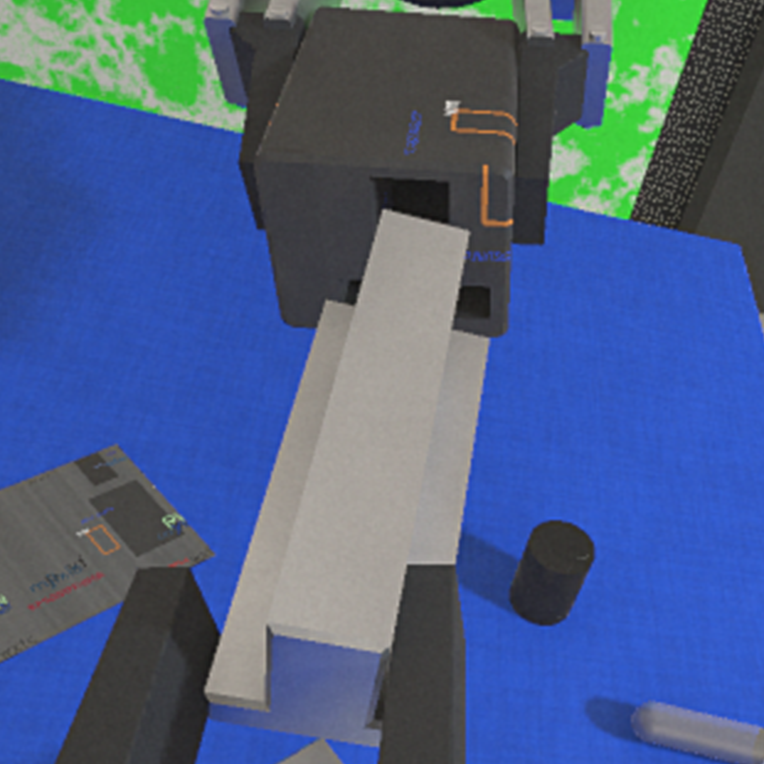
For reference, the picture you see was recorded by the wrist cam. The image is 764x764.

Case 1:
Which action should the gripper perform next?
Tilt the held piece's rear end 3° right and 6° towards the camera, pivoting on its leading end. Turn it 11° counterclockwise, as seen from its rear end. Shift the held piece 1.6 mm left and 6.7 mm away from the camera. Then guide it straight in.
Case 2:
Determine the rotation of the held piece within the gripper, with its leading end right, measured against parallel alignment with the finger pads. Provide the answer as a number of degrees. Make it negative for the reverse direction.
4
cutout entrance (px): (412, 251)
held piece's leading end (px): (415, 286)
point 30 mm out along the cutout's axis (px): (400, 331)
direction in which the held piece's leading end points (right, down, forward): [0.07, -0.80, 0.59]
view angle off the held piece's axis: 41°
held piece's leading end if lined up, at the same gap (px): (403, 310)
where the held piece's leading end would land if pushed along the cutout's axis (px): (424, 227)
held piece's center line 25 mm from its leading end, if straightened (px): (403, 361)
